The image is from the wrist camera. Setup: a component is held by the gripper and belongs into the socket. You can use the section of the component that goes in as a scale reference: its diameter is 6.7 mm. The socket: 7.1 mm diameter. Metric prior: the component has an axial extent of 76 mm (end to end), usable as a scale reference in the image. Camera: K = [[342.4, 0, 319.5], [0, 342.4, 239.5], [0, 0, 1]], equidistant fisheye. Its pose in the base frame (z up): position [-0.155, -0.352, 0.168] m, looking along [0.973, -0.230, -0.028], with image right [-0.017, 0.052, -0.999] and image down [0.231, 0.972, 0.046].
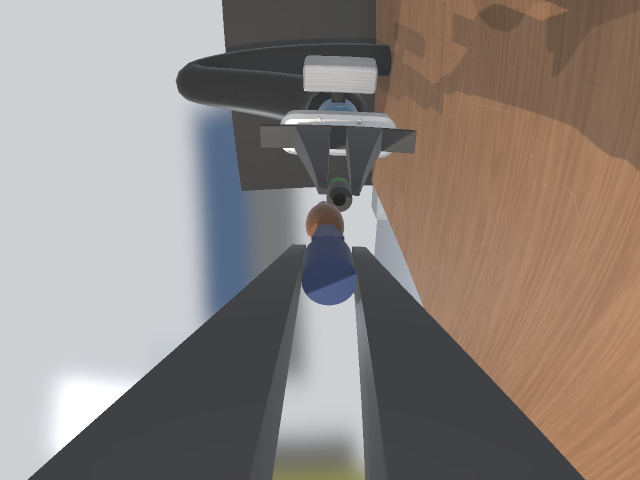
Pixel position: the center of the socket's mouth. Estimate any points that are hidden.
[339, 199]
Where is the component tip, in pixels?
[323, 207]
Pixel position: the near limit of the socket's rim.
[339, 193]
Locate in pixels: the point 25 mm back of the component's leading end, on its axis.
[324, 223]
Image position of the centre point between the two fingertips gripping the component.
[328, 250]
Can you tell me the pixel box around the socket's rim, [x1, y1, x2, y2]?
[332, 193, 346, 206]
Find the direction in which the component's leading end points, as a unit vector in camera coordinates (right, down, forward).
[-0.01, -0.37, 0.93]
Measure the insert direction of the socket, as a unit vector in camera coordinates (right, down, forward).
[0.04, -0.37, 0.93]
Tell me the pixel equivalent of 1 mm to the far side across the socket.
1.8
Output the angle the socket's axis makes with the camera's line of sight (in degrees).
15
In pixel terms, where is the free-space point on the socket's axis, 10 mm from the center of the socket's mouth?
[339, 204]
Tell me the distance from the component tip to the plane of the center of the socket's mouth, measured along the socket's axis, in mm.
12
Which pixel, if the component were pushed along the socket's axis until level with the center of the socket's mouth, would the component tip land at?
[324, 201]
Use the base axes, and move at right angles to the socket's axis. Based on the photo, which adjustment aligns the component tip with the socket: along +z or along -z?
-z
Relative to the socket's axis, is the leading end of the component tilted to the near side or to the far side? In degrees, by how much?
0°
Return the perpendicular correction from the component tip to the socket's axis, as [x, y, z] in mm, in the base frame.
[-0.9, -0.1, -8.0]
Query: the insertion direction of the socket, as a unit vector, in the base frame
[0.82, -0.57, -0.08]
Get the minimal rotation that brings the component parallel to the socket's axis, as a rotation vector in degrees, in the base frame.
[2, 3, 0]
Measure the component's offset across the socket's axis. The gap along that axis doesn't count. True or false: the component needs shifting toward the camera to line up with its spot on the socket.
True
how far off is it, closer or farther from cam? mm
farther, 1 mm
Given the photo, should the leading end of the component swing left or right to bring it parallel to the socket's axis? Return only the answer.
Right
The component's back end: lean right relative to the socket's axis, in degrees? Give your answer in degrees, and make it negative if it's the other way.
3
